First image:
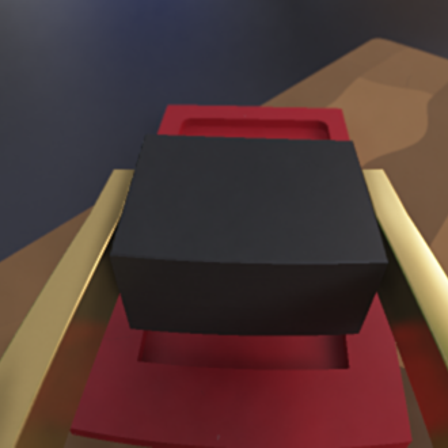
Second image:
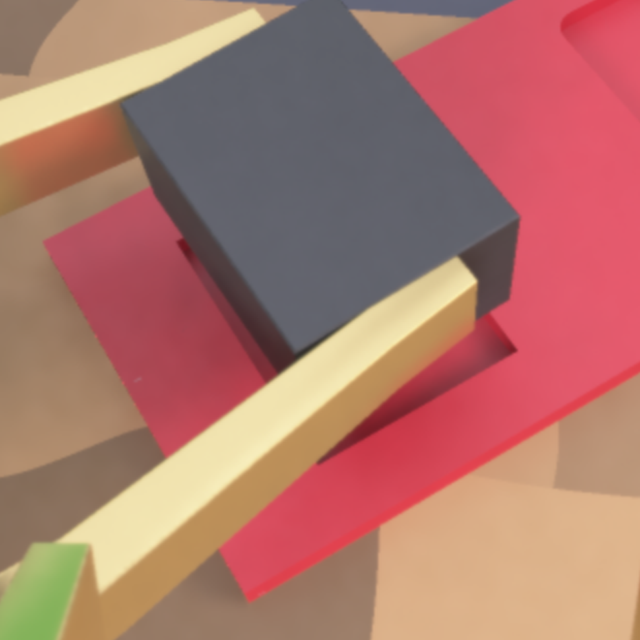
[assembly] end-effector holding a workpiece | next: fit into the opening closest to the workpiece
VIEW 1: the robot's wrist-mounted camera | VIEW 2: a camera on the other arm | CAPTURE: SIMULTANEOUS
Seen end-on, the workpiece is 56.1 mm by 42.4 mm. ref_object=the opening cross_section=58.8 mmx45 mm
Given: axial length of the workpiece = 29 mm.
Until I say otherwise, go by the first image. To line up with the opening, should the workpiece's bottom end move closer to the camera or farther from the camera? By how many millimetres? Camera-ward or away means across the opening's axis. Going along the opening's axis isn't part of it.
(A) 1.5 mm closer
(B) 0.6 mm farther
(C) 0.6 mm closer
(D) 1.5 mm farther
D
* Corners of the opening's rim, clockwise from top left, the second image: (175, 241), (362, 143), (518, 350), (317, 465)

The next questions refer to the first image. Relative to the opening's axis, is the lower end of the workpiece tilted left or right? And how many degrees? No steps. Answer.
Left, 2°

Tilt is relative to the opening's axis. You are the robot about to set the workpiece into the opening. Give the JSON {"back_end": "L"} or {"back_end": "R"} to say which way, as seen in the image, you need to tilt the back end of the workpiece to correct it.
{"back_end": "L"}
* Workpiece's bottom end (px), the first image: (245, 269)
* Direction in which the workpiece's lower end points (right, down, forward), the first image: [-0.04, 0.84, 0.55]
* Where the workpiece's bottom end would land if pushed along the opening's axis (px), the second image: (335, 298)
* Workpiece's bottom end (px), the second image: (327, 247)
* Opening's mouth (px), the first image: (245, 304)
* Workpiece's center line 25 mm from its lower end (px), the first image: (249, 204)

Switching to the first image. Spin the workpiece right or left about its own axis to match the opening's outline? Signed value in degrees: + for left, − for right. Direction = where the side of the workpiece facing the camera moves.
2

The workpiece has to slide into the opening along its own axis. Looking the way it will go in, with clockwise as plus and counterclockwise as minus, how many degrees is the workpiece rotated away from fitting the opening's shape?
-2°

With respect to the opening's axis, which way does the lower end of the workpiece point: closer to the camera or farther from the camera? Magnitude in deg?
Farther, 1°
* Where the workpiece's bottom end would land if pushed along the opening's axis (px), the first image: (245, 308)
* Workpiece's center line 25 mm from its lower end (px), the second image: (315, 172)
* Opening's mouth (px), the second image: (341, 294)
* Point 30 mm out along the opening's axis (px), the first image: (245, 237)
